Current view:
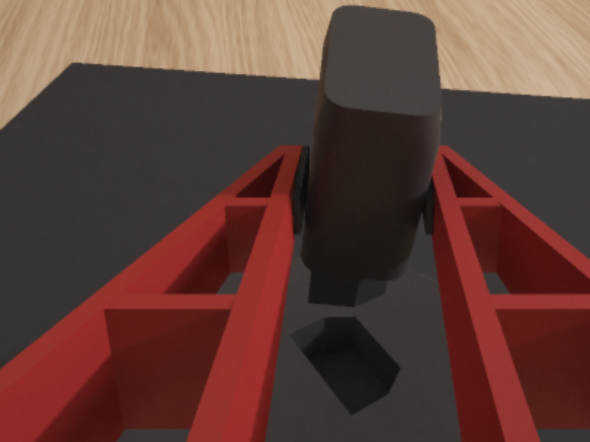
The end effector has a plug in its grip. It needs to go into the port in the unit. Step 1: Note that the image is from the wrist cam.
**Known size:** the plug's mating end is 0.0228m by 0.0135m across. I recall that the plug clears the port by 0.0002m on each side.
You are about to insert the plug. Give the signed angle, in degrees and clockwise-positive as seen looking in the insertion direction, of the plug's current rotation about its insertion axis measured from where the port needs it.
+35°
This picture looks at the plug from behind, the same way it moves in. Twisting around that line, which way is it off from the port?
Clockwise.
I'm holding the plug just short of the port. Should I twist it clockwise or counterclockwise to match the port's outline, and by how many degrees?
Counterclockwise, 35 degrees.
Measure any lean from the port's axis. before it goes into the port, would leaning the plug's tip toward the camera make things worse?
no
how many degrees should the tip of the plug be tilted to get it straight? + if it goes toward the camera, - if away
+9°
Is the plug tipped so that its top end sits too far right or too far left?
right
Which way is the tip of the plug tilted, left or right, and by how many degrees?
Left, 7 degrees
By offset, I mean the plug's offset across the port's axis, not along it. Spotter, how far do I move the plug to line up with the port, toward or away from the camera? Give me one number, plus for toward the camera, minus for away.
+5 mm
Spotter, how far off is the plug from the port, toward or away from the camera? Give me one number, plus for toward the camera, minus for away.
-5 mm
